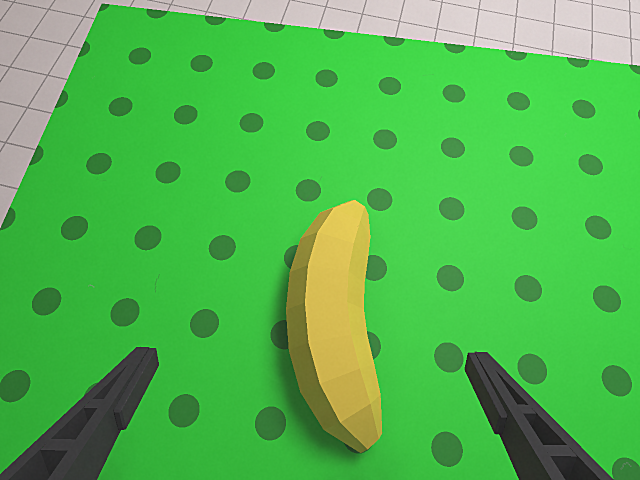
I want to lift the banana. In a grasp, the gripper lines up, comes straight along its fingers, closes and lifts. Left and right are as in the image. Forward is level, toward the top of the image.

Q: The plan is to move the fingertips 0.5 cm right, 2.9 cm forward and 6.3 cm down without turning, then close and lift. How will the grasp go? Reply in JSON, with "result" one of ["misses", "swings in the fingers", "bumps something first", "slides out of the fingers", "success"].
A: {"result": "success"}

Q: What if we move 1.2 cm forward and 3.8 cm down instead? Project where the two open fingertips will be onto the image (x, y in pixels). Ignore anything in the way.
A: [195, 334] and [429, 337]

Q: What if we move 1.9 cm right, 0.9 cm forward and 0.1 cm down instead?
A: [223, 328] and [520, 333]

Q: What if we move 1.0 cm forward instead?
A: [162, 323] and [461, 328]
